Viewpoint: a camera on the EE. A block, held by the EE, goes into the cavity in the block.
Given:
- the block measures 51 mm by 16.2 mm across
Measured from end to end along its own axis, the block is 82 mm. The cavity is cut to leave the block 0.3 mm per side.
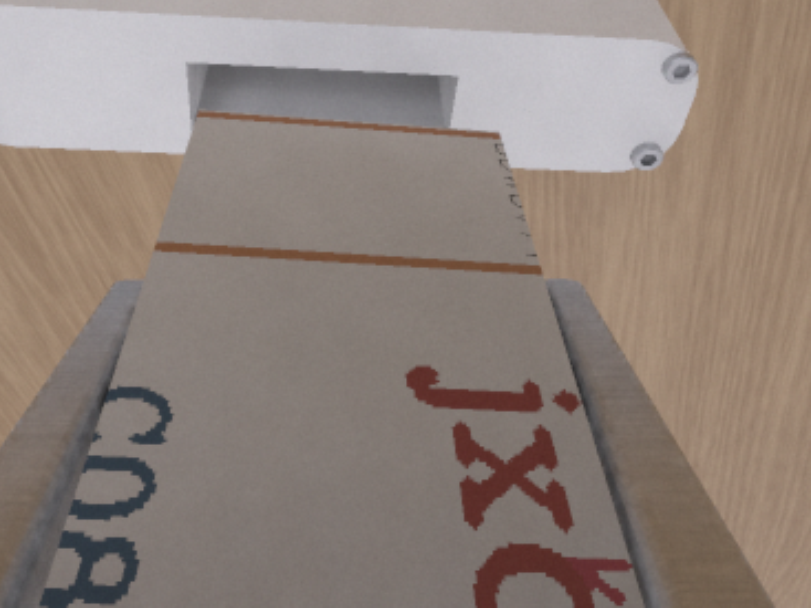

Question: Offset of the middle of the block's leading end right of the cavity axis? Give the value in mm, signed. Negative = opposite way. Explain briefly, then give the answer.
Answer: Tip at (347, 158), cavity at (322, 104)
Gap along the axis ≈ 19.2 mm
Pushed straight in, it lands at (347, 92)
Its miss has a component of 25.4 px right
Scale that way ≈ 5.13 px/mm
Offset = 25.4 / 5.13 = 5.0 mm
So: +5.0
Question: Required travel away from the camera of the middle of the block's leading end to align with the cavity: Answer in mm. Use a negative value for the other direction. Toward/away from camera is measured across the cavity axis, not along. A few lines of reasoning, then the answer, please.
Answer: Tip at (347, 158), cavity at (322, 104)
Gap along the axis ≈ 19.2 mm
Pushed straight in, it lands at (347, 92)
Its miss has a component of 12.8 px toward the camera
Scale that way ≈ 4.07 px/mm
Offset = 12.8 / 4.07 = 3.1 mm
So: +3.1
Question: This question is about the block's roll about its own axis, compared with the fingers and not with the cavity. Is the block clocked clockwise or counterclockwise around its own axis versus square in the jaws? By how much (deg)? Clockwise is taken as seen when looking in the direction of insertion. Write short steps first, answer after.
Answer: Across its tip, its midline runs from (203, 148) to (487, 168)
Square in the fingers, that would run from (204, 160) to (488, 156)
So it's rolled about 6° clockwise
So: clockwise, 6 deg
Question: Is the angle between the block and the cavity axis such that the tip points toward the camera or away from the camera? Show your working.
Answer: If it were straight, the block would be seen about 42° from end-on
It's seen about 34° from end-on
Its back end leans 42 - 34 = 8° toward the camera, so its tip points away from the camera
So: away
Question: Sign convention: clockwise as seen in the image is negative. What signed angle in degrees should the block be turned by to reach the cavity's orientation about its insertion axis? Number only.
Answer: 2
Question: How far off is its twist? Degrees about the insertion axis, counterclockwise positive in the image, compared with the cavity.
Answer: -2
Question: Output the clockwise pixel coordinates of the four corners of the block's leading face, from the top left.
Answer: (203, 110), (494, 132), (479, 202), (203, 183)
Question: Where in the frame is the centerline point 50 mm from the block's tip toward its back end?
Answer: (345, 391)
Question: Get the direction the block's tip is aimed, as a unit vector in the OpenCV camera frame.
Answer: [-0.03, -0.49, 0.87]
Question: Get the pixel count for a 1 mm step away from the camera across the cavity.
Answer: 4.0
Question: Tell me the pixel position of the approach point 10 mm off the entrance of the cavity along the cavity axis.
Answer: (320, 137)
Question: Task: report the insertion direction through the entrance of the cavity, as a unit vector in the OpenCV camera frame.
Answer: [-0.02, -0.60, 0.80]
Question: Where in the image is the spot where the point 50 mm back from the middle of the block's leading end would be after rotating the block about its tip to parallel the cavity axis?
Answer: (343, 425)
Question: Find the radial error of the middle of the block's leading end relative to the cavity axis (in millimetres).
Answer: 5.9 mm
